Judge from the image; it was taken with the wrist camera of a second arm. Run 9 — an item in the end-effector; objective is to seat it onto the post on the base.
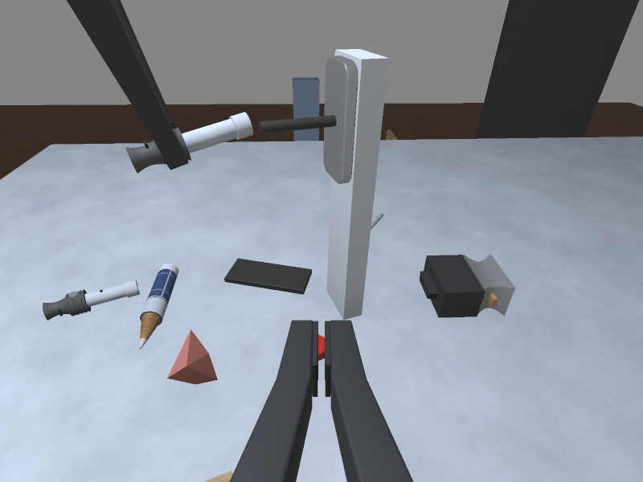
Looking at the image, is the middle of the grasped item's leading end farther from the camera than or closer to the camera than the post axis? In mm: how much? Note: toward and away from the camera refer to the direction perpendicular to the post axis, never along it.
Unclear from this view: probably between 1.0 mm farther and 15.0 mm farther. I'd look again from closer, or from another side.
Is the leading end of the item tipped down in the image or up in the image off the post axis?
up
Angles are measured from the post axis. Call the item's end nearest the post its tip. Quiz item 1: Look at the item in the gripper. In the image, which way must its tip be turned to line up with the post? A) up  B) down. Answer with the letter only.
B
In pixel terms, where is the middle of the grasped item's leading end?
[248, 123]
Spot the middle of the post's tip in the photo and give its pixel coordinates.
[260, 127]
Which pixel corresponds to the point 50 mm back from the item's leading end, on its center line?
[171, 148]
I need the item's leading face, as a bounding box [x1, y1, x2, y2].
[243, 112, 253, 134]
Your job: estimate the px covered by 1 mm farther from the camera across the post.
0.3
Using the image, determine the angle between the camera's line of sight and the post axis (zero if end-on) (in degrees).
79 degrees
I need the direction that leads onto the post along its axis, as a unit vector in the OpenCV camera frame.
[0.94, -0.18, 0.30]
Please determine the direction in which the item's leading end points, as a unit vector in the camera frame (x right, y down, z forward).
[0.87, -0.39, 0.29]
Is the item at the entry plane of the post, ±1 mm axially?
no
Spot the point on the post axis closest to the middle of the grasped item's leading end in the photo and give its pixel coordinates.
[250, 128]
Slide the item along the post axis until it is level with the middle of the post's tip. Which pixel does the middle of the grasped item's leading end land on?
[258, 122]
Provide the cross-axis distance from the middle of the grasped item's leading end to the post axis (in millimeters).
6.1 mm
